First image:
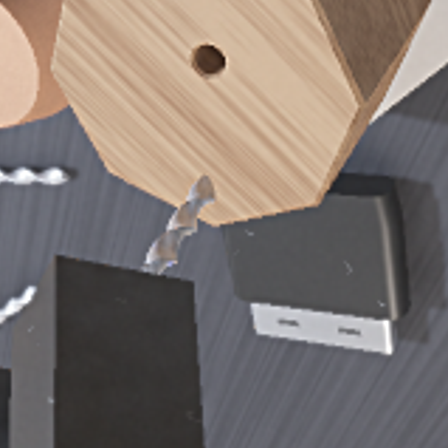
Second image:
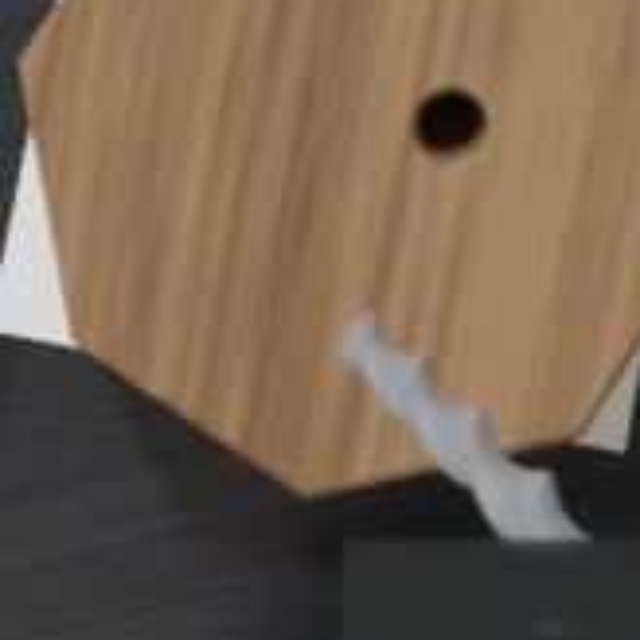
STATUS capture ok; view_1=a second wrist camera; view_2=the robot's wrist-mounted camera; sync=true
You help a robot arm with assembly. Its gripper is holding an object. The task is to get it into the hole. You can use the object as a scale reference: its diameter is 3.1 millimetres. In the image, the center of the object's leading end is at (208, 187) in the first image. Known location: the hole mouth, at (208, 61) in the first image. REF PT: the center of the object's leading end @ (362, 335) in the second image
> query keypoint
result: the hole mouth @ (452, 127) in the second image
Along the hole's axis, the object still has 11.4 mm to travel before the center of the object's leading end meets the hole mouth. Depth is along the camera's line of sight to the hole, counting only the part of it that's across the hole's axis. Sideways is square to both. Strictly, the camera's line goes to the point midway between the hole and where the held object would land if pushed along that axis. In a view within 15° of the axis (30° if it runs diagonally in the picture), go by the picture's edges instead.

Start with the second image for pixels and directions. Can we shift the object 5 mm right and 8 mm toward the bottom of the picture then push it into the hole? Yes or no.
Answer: No. That move goes the wrong way. Swing the object's rear end 15.7° left, pivoting on its leading end. Move the object 5 mm right and 8 mm toward the top of the picture. Then push it straight in.
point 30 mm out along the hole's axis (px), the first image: (86, 209)
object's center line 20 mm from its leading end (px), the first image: (157, 265)
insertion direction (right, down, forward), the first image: [0.49, -0.64, 0.59]
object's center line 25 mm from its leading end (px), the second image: (546, 523)
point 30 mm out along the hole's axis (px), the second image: (494, 247)
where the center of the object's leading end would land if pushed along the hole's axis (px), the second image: (359, 280)
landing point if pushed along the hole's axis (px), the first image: (247, 133)
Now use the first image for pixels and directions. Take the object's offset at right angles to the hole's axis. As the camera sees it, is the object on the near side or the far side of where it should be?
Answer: the far side
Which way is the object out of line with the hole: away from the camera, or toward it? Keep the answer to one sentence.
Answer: It is out of line away from the camera.
